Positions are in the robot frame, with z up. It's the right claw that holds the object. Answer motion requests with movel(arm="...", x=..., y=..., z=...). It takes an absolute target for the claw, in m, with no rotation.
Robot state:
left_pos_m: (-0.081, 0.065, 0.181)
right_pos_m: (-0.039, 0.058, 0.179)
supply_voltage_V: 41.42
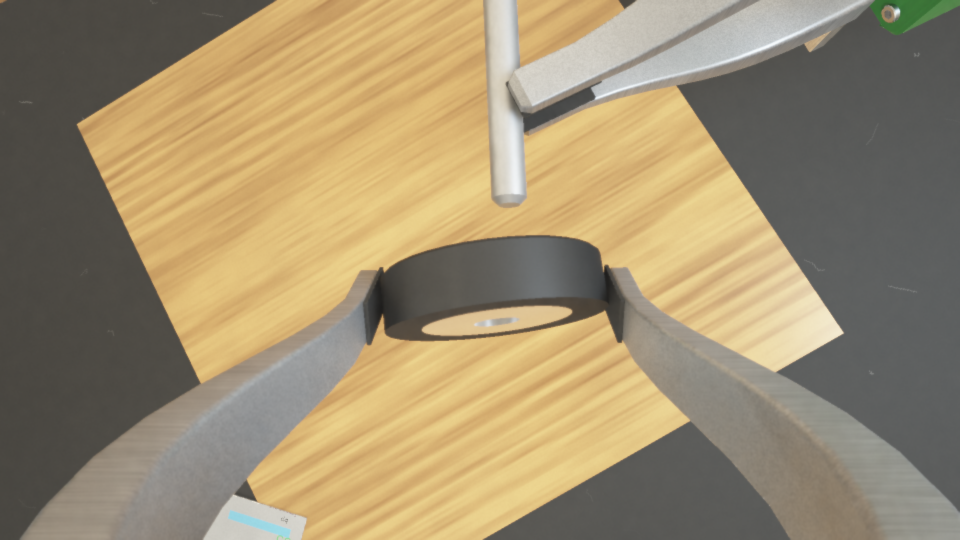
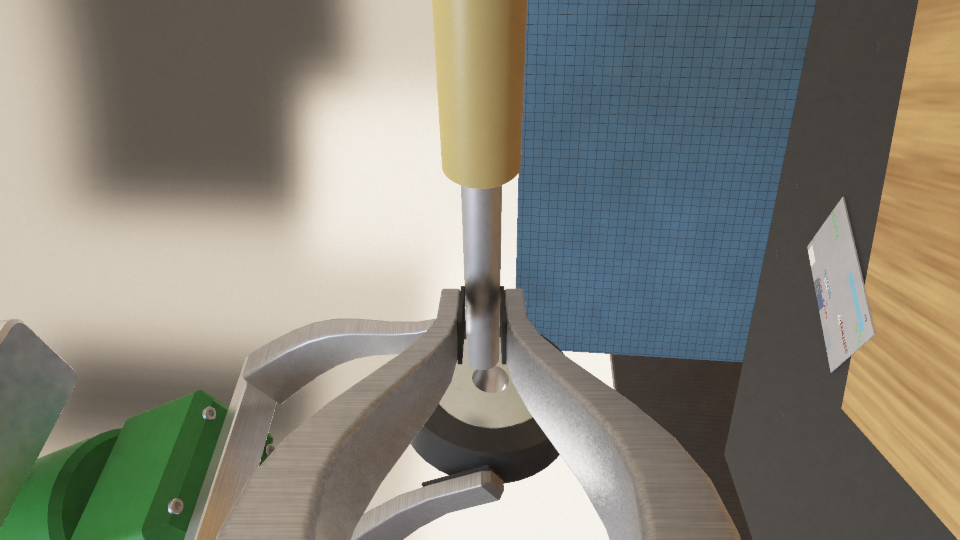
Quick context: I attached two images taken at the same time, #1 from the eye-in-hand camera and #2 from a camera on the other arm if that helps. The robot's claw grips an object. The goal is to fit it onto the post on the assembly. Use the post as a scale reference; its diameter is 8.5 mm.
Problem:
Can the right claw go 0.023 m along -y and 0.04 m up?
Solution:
movel(arm="right", x=-0.039, y=0.035, z=0.219)
